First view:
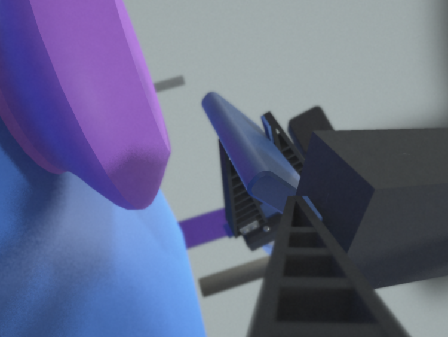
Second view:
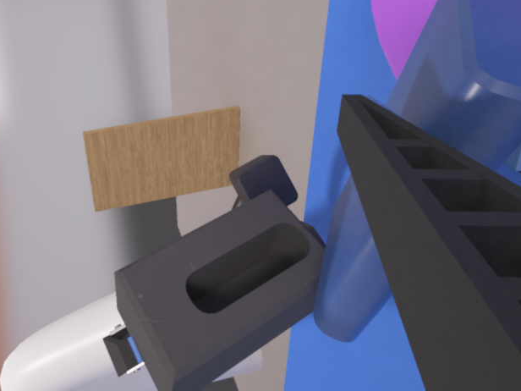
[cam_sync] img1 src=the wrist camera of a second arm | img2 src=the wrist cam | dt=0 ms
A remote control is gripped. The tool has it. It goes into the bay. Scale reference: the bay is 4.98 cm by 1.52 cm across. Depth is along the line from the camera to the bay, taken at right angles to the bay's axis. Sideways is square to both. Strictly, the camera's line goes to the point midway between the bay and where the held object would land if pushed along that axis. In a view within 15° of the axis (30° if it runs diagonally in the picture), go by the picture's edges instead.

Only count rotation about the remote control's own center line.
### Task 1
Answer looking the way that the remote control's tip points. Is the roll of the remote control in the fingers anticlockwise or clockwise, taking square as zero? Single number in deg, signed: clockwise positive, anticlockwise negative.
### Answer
25
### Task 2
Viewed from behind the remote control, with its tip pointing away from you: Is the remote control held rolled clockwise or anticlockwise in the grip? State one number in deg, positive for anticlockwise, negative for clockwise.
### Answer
-25
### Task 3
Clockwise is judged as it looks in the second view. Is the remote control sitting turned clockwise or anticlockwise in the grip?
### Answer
clockwise
